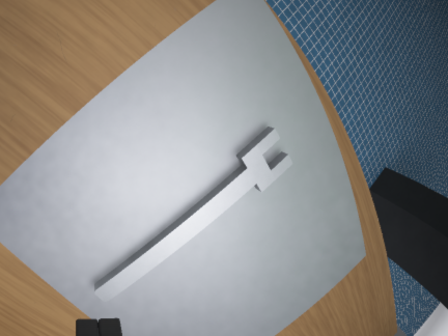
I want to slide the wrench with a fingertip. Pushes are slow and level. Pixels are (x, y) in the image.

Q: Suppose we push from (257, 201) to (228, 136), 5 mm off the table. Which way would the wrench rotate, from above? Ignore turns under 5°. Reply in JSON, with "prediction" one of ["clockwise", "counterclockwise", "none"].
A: {"prediction": "counterclockwise"}
